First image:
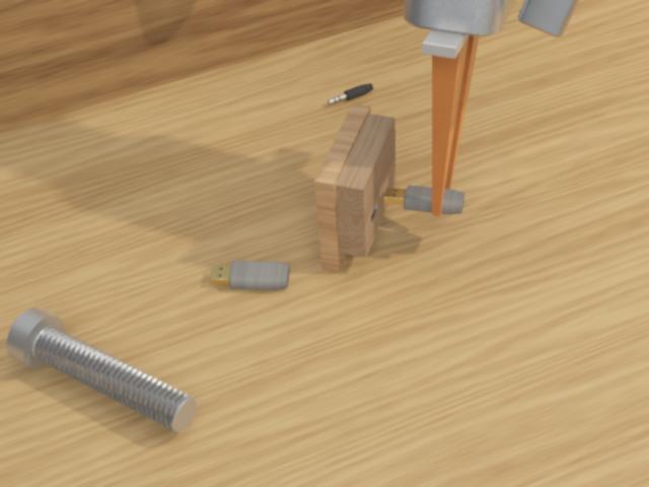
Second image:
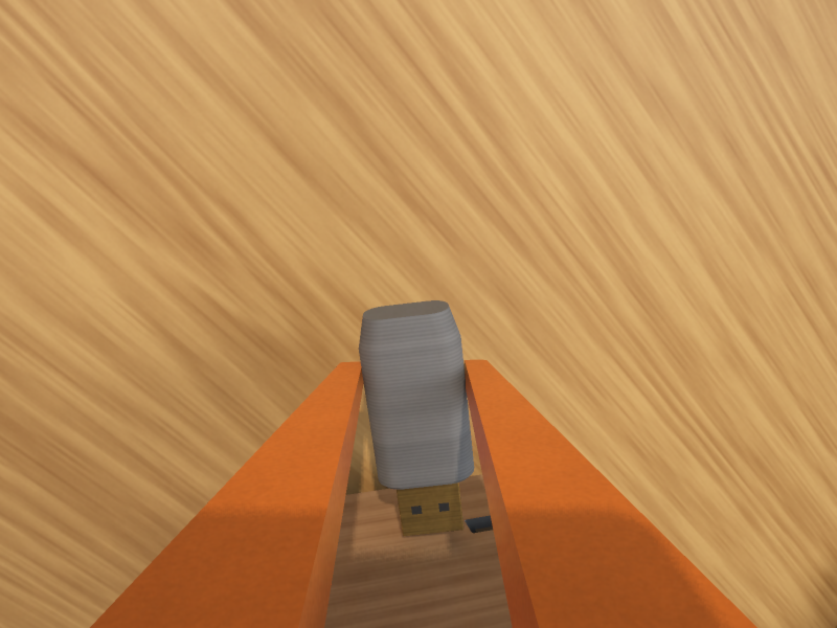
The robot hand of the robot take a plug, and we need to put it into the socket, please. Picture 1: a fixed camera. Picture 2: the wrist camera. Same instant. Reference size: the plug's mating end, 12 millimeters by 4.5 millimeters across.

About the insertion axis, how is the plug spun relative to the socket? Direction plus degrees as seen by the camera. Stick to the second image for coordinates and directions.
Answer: CW 14°
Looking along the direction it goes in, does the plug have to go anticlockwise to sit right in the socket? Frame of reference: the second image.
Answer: Yes
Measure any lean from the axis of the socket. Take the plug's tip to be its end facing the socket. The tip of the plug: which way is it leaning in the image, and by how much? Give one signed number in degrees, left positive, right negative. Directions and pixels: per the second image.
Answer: -6°
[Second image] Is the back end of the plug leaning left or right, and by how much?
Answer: Left, 6°
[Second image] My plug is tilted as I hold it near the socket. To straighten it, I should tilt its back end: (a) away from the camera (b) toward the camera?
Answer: a
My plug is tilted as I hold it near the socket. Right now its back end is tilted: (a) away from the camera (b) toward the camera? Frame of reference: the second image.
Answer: b
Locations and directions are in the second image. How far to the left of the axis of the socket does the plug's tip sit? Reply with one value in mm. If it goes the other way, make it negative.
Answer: 12.8
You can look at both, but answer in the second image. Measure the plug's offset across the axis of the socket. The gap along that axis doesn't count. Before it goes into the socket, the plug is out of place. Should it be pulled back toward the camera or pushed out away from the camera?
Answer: Pushed out
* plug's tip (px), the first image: [385, 195]
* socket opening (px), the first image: [374, 213]
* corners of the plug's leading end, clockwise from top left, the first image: [387, 186], [386, 193], [383, 203], [383, 196]
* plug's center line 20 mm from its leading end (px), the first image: [419, 198]
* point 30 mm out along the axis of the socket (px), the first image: [425, 222]
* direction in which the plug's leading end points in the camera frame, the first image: [-0.98, -0.11, 0.19]
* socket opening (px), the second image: [496, 521]
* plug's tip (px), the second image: [433, 526]
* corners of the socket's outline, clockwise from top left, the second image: [463, 519], [519, 510], [529, 523], [472, 533]
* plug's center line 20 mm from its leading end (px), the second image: [421, 436]
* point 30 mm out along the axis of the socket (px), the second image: [499, 385]
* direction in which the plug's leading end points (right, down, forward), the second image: [0.11, 0.95, 0.30]
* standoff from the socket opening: 2.6 mm
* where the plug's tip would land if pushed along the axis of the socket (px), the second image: [433, 538]
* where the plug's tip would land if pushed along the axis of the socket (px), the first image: [380, 194]
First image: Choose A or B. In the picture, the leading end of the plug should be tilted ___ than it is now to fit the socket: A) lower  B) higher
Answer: B
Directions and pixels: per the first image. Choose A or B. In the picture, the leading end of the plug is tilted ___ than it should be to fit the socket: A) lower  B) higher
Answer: A
